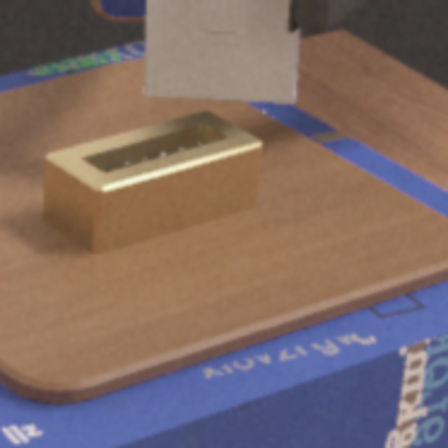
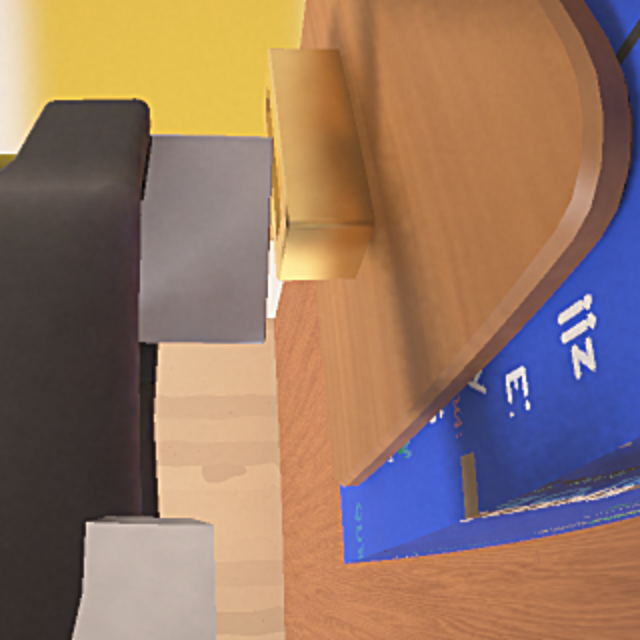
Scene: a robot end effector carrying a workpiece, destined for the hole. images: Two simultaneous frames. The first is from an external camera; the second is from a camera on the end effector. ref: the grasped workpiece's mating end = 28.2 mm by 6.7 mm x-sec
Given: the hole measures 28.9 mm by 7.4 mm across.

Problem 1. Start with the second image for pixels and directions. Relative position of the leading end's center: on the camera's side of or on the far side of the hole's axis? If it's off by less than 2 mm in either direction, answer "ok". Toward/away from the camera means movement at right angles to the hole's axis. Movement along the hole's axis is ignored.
camera's side
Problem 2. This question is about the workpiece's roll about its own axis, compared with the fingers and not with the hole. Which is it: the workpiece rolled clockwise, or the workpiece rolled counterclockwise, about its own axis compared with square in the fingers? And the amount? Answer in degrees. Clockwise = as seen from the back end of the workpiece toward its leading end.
counterclockwise, 24°
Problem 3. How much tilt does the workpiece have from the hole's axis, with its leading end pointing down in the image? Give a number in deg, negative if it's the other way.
2
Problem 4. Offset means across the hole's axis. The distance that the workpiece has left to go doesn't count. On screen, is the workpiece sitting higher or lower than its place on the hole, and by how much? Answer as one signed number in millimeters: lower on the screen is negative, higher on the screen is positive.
-12.3 mm
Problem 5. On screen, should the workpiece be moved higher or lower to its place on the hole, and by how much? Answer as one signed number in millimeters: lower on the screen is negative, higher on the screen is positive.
+12.3 mm
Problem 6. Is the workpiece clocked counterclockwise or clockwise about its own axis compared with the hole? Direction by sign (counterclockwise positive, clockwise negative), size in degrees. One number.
-41
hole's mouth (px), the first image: [155, 148]
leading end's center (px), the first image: [219, 93]
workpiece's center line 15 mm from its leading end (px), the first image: [223, 15]
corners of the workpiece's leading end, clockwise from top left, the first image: [145, 83], [295, 90], [295, 103], [143, 97]
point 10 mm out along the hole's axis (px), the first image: [159, 96]
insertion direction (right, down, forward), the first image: [-0.05, 0.80, 0.60]
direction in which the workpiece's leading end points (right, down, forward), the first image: [-0.01, 0.83, 0.56]
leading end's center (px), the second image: [266, 239]
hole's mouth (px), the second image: [272, 158]
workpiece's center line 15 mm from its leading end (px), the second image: [157, 237]
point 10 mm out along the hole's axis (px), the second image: [212, 158]
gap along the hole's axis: 2.8 mm
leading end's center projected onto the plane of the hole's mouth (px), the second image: [287, 239]
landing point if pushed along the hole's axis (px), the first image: [218, 108]
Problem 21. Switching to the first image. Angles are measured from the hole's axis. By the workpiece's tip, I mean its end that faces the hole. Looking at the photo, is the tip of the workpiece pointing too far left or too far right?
It's pointing too far right.
